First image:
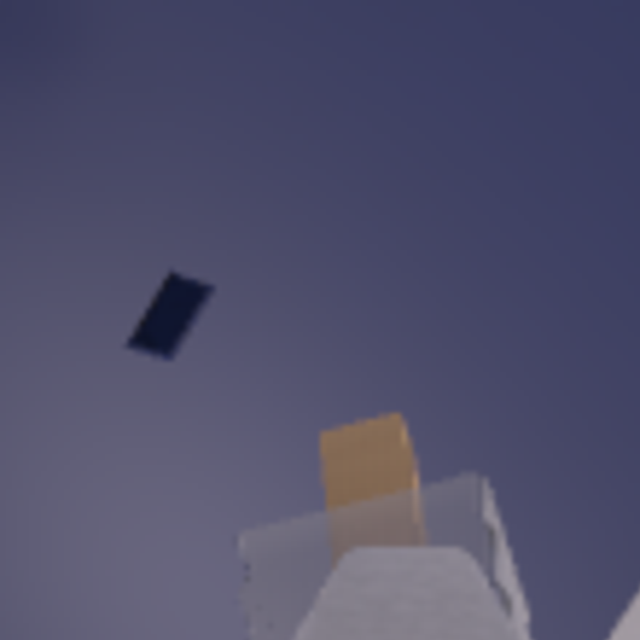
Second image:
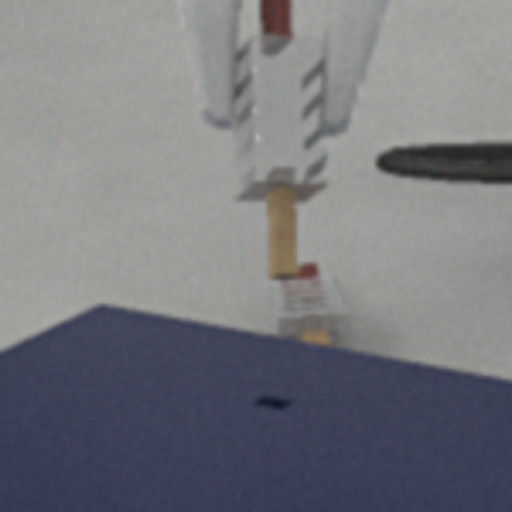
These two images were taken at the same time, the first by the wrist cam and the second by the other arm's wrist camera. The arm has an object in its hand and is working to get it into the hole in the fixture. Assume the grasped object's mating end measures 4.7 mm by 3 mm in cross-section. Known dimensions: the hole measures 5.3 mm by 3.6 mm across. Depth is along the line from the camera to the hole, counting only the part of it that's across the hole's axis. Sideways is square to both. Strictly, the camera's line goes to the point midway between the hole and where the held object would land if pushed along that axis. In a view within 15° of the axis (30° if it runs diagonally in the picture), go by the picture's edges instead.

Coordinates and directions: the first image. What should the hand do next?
Swing the object's tail end 21.9 deg right and 18.2 deg away from the camera, pivoting on its tip. Turn it 39.1 deg counterclockwise, as seen from its tail end. Move the object 3.1 mm left and 1.0 mm away from the camera. Then guide it straight in.

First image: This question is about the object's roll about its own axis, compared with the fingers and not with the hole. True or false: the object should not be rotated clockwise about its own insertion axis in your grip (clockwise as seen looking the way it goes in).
False

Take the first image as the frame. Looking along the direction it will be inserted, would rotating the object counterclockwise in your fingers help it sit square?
No

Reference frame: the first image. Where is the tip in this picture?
(366, 441)

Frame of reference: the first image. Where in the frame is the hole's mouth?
(170, 317)

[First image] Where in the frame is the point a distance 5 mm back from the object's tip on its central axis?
(373, 495)

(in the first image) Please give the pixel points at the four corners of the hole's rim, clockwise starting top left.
(170, 274), (212, 289), (171, 358), (129, 345)

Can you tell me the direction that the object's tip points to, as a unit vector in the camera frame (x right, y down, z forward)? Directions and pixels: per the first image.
[-0.09, -0.34, 0.93]

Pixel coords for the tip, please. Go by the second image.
(283, 277)

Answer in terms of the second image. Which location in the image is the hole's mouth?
(272, 401)

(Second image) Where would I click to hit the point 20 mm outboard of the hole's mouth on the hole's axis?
(264, 271)

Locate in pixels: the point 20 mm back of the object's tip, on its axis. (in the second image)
(279, 138)

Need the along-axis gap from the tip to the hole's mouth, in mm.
19.6

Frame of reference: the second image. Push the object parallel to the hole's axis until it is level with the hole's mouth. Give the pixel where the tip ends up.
(291, 406)

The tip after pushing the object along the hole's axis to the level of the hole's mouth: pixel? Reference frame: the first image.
(198, 274)
